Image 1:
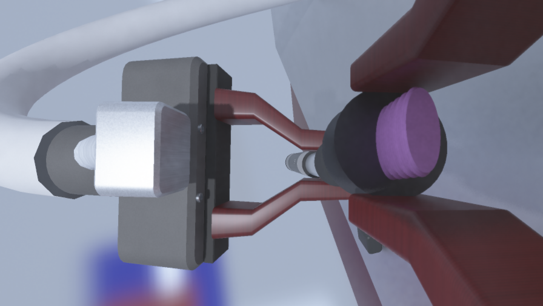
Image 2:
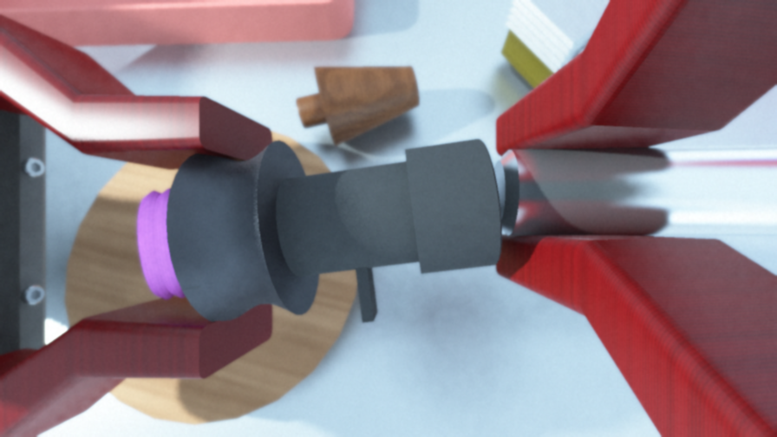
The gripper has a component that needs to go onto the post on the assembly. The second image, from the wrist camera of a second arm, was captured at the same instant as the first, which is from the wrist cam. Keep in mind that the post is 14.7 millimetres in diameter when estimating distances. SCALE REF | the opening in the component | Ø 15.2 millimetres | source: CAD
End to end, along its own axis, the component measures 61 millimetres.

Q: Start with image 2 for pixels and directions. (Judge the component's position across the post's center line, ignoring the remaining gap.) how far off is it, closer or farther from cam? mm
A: closer, 1.6 mm
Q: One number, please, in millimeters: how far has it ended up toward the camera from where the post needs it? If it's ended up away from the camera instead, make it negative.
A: +1.6 mm
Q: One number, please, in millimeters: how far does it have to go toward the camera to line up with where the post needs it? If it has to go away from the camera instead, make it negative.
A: -1.6 mm
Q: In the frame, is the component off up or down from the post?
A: down
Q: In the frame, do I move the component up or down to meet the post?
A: up
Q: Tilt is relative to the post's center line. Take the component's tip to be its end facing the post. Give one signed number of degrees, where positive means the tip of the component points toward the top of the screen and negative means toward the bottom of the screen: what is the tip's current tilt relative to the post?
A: 7
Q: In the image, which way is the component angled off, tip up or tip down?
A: Tip up
